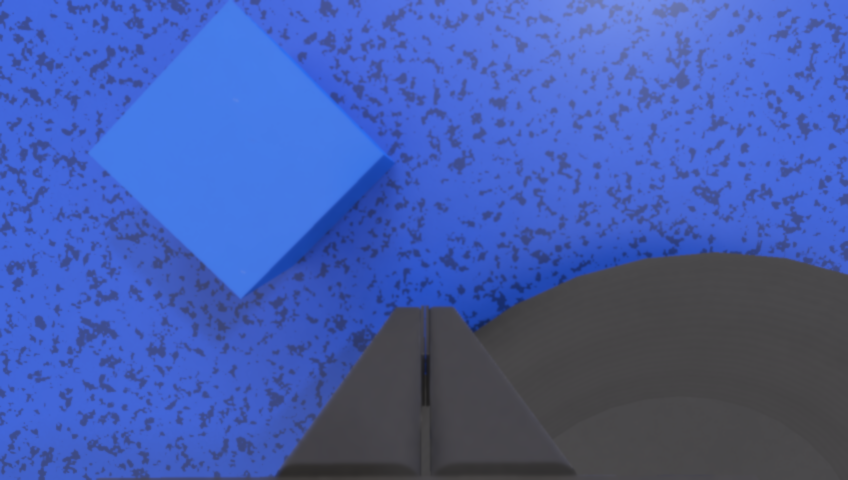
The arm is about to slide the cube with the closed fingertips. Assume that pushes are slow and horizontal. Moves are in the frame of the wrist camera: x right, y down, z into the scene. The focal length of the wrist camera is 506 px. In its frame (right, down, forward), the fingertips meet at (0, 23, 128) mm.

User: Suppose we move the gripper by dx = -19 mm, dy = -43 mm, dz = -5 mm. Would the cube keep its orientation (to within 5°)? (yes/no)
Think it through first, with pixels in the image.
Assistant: The push goes from (425, 329) to (345, 154).
In the image, it goes mostly up.
The center of mass is at (267, 159). Projected to the push's height, it's at (263, 158).
The push's line passes right of the center of mass.
Pushing up, right of the center of mass, turns it counterclockwise.
Answer: no
